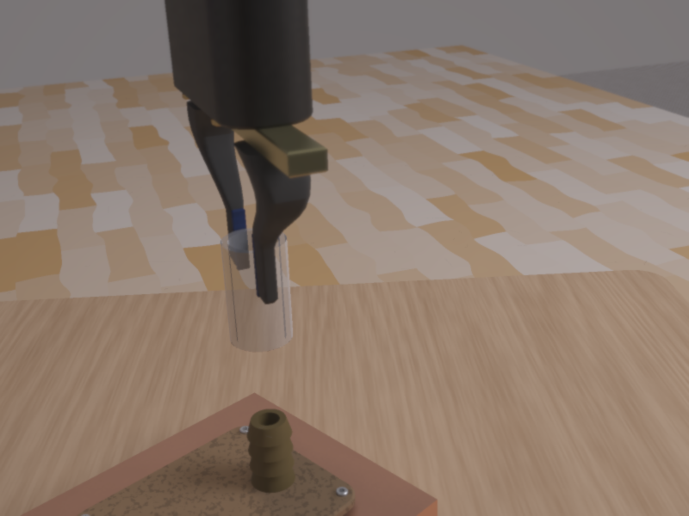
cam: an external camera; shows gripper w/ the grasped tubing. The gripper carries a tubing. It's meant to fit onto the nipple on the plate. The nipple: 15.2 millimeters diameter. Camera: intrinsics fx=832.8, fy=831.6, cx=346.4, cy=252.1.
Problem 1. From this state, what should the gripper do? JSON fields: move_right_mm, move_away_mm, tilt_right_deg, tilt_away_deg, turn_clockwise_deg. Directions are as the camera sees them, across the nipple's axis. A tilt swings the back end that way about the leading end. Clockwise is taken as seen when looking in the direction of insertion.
{"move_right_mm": 0.0, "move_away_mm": 0.0, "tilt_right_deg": 0, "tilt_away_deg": 0, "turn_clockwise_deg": 0}
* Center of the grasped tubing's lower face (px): (261, 336)
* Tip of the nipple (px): (268, 418)
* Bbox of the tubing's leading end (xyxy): [230, 321, 292, 352]
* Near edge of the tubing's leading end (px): (262, 352)
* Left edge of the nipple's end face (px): (250, 420)
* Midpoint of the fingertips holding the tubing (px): (253, 281)
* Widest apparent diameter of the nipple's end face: 36 px
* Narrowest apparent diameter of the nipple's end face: 20 px
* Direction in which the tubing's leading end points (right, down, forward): [0.03, 0.92, 0.40]
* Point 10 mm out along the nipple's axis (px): (266, 393)

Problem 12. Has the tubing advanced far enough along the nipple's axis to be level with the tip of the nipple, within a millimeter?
No
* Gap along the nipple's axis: 31.0 mm
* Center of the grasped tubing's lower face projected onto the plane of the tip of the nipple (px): (268, 418)
